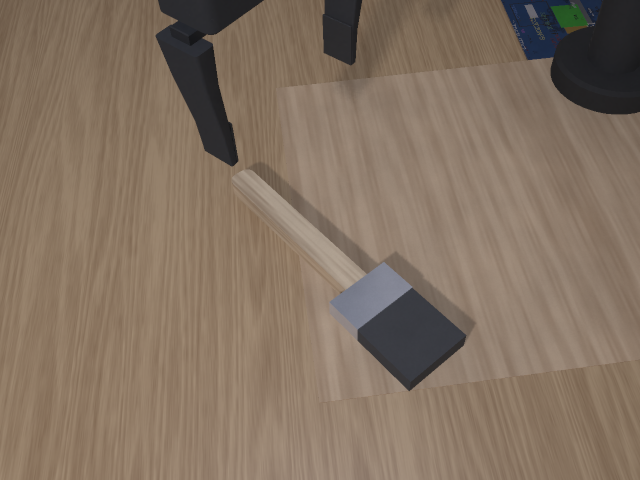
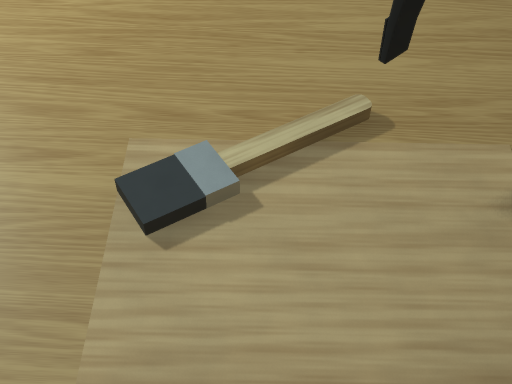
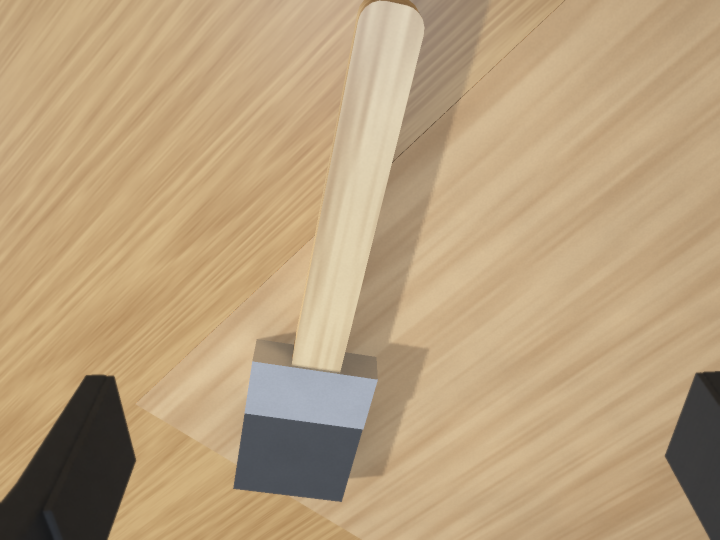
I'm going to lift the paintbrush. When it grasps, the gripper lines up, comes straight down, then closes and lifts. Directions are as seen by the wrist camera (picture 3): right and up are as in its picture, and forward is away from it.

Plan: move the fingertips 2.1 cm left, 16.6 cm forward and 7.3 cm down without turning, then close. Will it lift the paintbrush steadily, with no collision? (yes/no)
no
